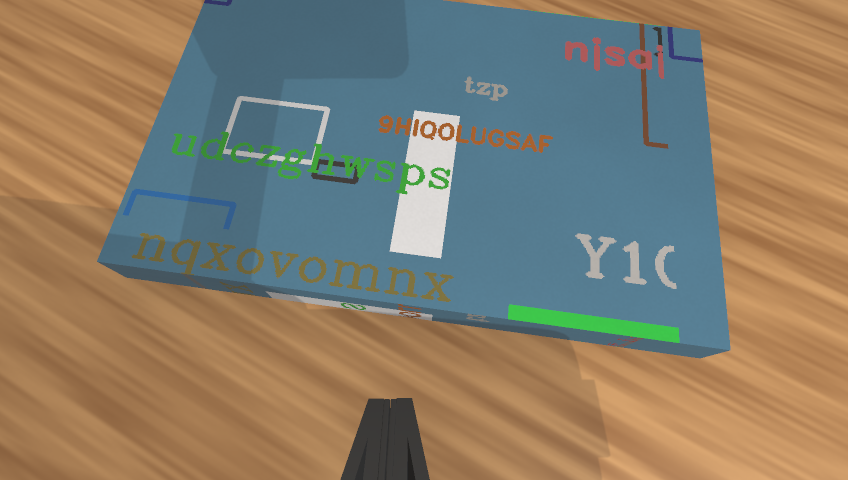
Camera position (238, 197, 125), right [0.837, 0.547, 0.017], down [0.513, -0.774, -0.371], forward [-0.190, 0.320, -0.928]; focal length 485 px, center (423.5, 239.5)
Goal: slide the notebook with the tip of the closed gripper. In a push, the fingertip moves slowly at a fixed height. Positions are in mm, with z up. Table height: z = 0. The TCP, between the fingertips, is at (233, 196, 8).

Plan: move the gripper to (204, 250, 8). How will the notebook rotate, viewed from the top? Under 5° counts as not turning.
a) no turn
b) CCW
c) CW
a
